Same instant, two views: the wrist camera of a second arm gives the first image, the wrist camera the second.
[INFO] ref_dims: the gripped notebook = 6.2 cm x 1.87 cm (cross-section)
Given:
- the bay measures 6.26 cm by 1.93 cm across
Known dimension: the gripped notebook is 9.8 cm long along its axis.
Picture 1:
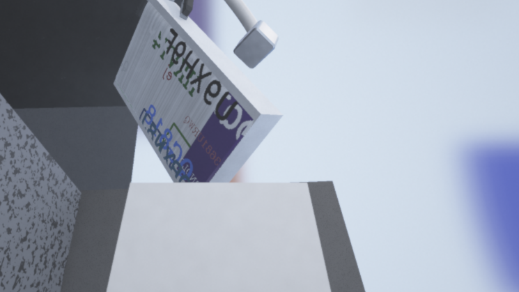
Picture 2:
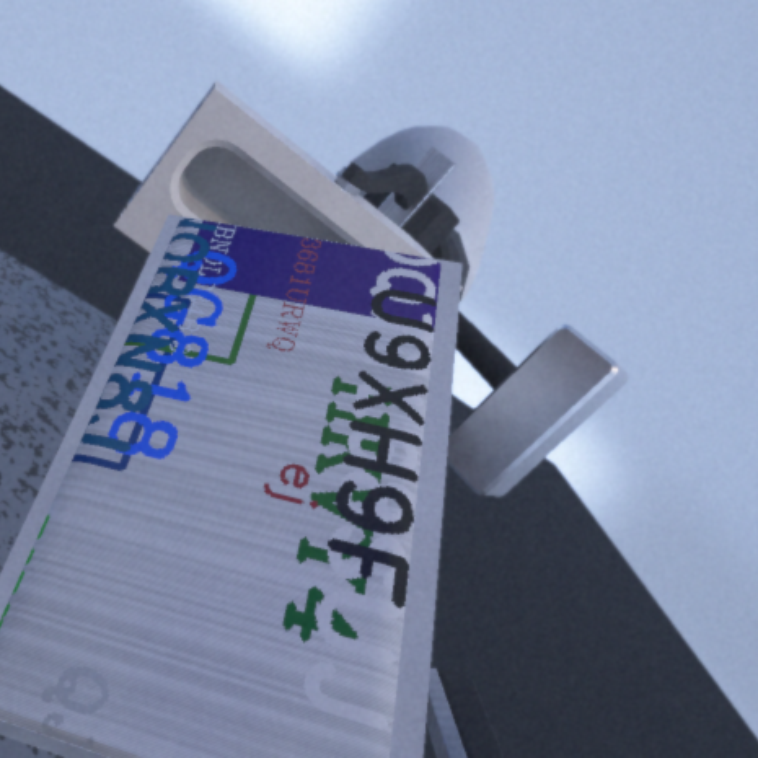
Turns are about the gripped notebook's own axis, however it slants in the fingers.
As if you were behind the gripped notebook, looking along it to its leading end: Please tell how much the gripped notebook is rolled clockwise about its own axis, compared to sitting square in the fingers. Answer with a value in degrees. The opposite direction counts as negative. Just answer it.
-4
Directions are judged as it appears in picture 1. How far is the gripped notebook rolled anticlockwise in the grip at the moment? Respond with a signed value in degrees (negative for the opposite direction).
-4
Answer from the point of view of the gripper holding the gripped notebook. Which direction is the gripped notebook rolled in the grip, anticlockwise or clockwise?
Anticlockwise
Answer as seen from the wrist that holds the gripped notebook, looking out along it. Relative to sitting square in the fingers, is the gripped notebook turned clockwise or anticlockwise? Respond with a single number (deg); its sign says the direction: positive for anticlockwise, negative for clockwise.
4
